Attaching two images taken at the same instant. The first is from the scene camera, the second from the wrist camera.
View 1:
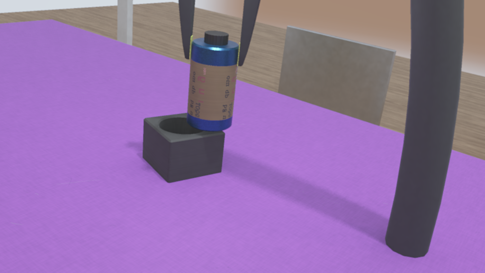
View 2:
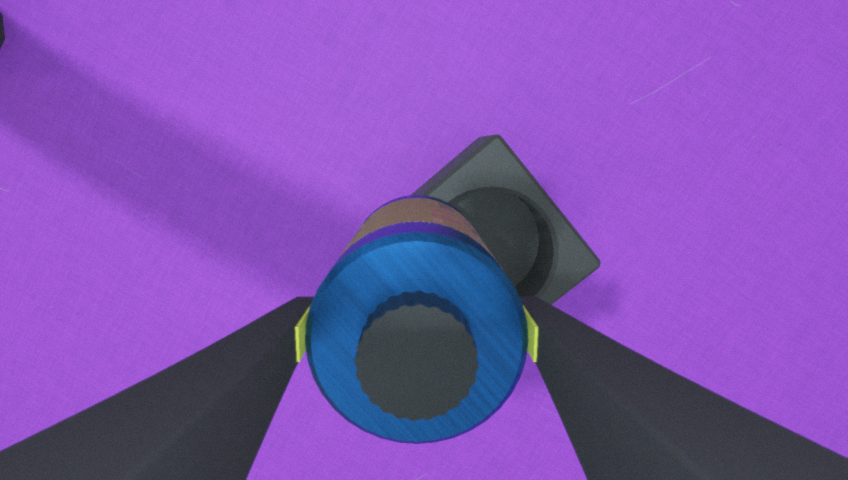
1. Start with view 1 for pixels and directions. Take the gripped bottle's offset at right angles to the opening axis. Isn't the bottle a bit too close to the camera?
Yes

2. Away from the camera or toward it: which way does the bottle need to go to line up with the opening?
away

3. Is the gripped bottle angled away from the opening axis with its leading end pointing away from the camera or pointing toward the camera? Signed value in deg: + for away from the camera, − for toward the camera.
0
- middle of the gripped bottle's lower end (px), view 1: [209, 123]
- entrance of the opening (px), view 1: [182, 124]
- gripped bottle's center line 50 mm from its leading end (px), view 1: [212, 87]
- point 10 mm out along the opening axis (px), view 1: [183, 117]
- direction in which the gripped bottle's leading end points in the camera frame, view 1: [-0.10, 0.92, 0.39]
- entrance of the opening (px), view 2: [490, 255]
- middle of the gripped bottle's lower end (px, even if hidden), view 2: [416, 258]
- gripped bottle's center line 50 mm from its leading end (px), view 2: [416, 286]
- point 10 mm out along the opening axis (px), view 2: [493, 259]
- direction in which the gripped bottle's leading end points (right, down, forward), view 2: [0.00, -0.19, 0.98]
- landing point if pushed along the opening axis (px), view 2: [416, 255]
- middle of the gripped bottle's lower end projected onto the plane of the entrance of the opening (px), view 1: [208, 128]

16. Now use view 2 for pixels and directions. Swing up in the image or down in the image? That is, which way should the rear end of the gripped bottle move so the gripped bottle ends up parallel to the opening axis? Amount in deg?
0 degrees
